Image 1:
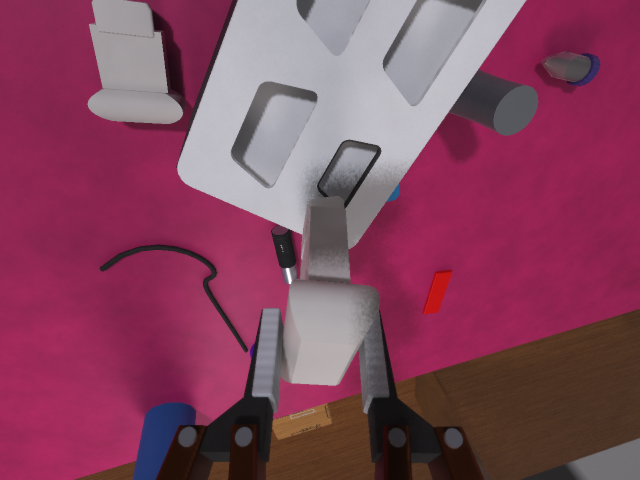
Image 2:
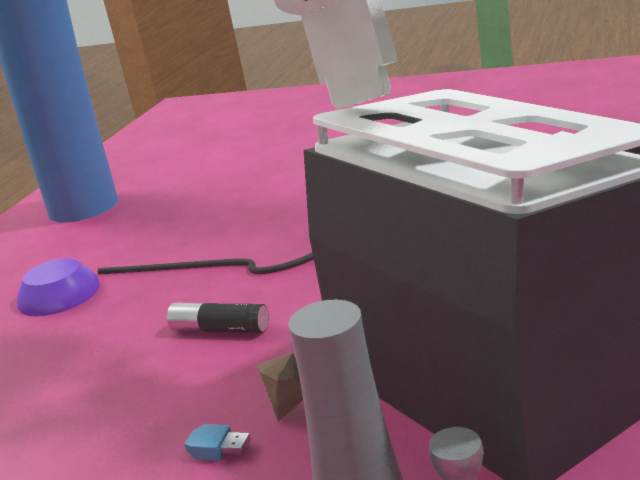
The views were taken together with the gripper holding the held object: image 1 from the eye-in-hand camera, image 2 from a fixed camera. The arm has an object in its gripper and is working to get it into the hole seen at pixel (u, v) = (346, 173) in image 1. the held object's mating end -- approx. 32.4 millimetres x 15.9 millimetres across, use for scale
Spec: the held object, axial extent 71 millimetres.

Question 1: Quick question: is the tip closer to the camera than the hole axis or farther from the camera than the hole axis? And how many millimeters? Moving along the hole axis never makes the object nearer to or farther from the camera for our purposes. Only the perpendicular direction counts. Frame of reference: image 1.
farther, 14.5 mm
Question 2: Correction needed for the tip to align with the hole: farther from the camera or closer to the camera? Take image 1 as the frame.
closer
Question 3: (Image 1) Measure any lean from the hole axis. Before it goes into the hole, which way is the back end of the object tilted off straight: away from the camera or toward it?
The back end is tilted 15° away from the camera.
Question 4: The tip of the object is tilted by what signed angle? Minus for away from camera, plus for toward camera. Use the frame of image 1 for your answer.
+15°
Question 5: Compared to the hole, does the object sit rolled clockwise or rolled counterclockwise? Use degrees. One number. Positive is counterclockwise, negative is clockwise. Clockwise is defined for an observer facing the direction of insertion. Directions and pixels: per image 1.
22
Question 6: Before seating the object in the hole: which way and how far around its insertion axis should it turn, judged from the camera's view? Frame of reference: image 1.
clockwise 22°
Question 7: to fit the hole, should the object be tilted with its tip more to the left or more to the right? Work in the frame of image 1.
left
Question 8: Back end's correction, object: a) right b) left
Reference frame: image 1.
a
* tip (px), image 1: [321, 217]
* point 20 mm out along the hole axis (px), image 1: [354, 190]
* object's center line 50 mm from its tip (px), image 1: [320, 311]
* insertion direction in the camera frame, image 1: [-0.10, -0.52, 0.85]
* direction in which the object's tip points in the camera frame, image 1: [0.01, -0.75, 0.66]
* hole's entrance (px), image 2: [392, 118]
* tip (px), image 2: [366, 100]
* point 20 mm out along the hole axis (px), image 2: [391, 77]
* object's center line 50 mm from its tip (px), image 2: [339, 3]
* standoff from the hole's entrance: 5.7 mm
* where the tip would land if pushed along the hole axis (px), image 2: [366, 111]
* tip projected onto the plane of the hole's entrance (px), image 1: [320, 212]
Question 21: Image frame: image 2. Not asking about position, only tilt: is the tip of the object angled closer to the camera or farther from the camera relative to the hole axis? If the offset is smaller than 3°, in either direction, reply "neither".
closer
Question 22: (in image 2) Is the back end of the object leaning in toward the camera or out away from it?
away
